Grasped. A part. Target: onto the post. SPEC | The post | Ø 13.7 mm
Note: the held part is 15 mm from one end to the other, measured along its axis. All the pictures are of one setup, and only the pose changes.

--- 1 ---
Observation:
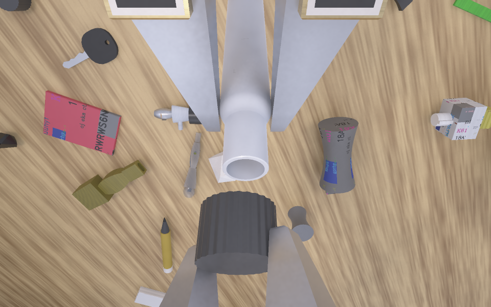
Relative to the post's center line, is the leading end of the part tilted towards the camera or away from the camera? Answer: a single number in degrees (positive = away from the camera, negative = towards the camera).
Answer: 1
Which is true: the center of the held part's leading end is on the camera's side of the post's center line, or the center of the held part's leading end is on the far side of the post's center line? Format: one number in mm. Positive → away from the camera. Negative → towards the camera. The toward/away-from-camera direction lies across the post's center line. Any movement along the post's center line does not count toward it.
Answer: 1
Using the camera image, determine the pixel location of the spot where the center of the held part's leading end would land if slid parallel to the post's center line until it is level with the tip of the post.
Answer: (238, 172)

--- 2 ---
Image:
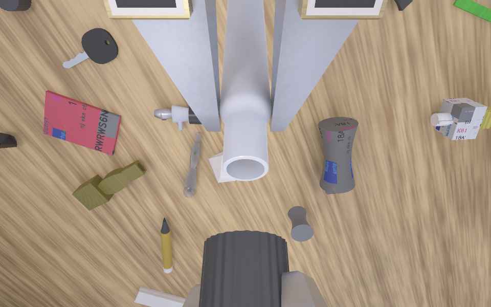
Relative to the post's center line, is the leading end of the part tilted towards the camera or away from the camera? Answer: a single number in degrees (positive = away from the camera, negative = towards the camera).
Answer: 0
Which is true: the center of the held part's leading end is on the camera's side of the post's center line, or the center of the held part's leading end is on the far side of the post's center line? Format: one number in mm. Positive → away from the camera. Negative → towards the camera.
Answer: 0
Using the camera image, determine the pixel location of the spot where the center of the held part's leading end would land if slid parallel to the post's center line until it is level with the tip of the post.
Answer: (245, 169)

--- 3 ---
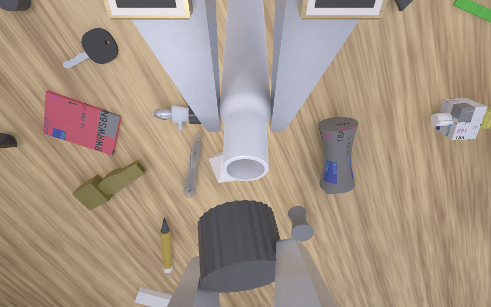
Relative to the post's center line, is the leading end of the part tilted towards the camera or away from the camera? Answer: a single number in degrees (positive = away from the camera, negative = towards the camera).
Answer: 6
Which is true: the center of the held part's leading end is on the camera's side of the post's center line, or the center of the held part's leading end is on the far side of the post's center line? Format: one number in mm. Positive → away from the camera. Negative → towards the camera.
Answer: 2
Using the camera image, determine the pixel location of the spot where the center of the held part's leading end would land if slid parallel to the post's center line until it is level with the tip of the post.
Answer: (237, 172)

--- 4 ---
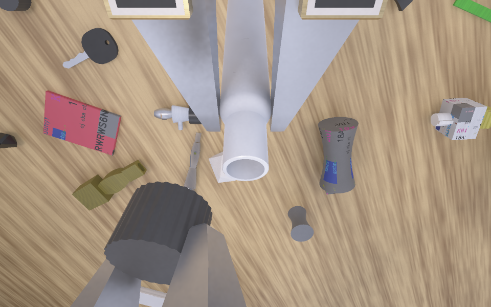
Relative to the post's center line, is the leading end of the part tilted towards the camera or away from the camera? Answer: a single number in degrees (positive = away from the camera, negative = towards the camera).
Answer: 11
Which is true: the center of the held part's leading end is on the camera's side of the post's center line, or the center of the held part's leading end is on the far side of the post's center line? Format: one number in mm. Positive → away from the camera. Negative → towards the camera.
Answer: -1
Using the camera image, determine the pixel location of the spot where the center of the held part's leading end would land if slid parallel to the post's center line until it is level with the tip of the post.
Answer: (180, 162)

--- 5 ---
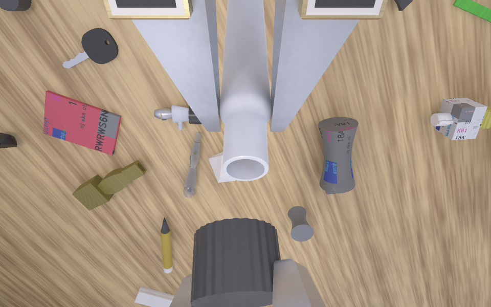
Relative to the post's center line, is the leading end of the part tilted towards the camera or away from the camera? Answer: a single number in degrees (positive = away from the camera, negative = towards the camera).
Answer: 2
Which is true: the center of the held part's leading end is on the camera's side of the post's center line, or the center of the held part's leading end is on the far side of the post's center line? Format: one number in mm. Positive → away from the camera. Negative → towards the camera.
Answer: -1
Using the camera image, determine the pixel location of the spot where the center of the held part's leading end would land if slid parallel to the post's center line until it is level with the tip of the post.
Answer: (237, 167)

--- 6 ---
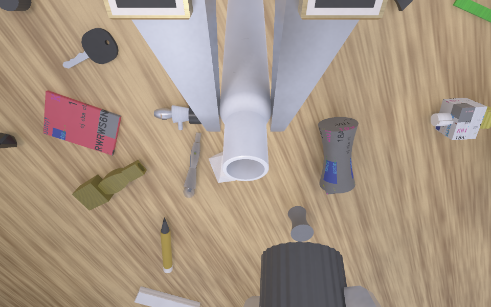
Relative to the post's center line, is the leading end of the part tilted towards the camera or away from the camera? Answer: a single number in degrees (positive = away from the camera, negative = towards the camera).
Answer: 6
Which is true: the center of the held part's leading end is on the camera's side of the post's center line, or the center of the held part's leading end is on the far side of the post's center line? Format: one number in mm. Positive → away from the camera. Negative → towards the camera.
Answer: 6
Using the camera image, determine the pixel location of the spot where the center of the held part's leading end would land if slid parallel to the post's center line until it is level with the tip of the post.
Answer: (292, 177)

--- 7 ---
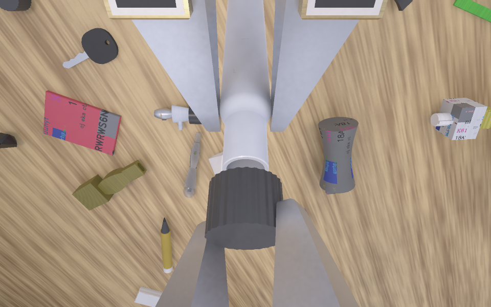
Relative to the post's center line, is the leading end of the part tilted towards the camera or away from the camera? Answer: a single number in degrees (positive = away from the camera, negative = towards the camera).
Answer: 0
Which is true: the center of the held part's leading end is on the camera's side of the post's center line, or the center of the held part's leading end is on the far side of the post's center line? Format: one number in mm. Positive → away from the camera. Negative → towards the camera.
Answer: 0
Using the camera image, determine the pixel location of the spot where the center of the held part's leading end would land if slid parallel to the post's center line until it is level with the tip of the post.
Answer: (245, 169)

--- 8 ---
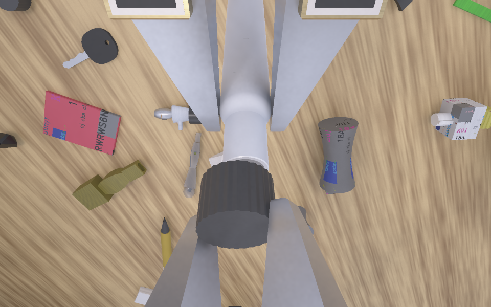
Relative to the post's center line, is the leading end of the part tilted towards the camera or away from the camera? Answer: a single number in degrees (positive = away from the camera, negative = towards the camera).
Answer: 7
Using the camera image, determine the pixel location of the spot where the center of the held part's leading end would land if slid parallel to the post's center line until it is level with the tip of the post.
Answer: (237, 169)
